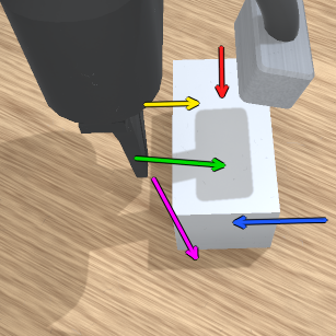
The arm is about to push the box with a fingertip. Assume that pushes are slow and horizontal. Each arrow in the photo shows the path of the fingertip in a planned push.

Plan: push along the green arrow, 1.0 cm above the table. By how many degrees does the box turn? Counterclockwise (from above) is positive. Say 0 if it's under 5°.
0
